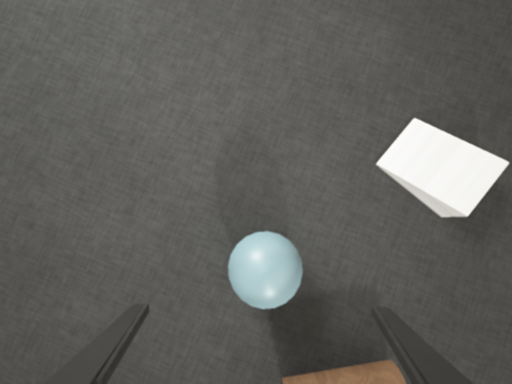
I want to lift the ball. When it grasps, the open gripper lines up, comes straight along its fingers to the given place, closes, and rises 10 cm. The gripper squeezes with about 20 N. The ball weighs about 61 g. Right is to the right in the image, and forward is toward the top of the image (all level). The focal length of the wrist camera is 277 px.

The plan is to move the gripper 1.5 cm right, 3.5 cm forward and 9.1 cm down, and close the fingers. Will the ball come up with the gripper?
No.
